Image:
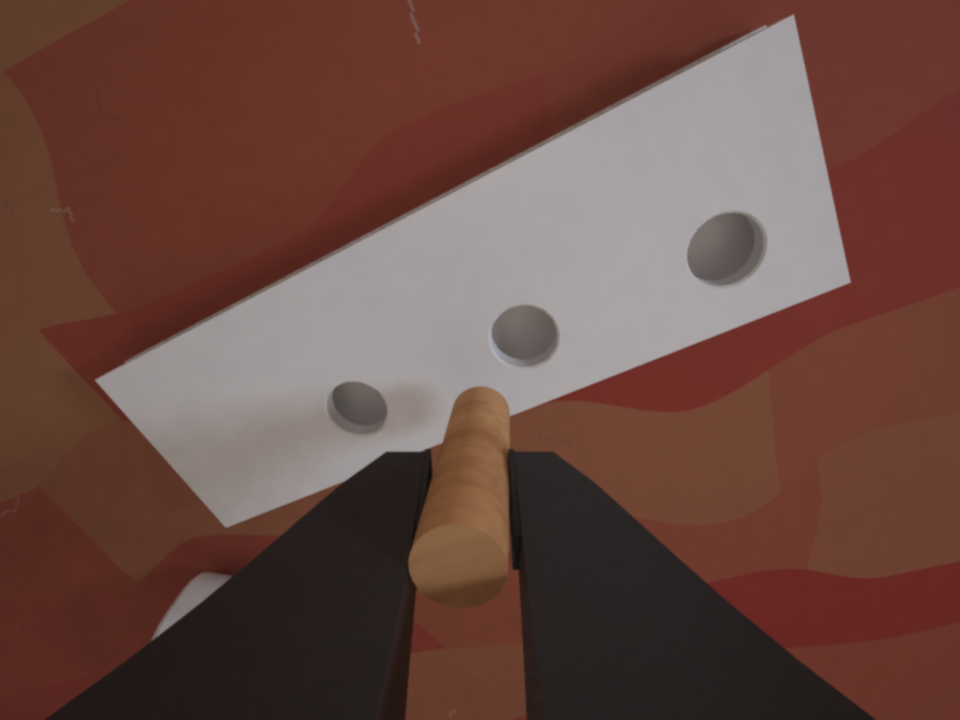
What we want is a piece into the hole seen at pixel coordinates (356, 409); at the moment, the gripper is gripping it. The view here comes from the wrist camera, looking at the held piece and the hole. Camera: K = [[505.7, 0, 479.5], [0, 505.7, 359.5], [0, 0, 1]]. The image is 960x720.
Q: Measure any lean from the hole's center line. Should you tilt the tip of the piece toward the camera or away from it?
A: toward

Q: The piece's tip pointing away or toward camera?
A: away

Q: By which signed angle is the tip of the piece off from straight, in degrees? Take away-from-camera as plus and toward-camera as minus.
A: +7.4°

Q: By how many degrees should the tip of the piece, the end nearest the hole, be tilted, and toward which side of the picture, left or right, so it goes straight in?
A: 2.7° to the left

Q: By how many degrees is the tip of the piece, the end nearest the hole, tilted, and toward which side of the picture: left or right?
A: 2.7° to the right

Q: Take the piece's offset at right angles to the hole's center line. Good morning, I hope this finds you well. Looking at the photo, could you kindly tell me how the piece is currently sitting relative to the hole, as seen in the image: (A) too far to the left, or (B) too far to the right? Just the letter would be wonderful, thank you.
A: B

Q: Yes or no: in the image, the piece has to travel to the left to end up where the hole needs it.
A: Yes

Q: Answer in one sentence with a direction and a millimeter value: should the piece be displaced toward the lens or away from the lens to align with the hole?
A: It should be displaced 14.9 mm away from the lens.

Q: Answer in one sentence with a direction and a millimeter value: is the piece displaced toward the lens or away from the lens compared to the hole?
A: It is displaced 14.9 mm toward the lens.
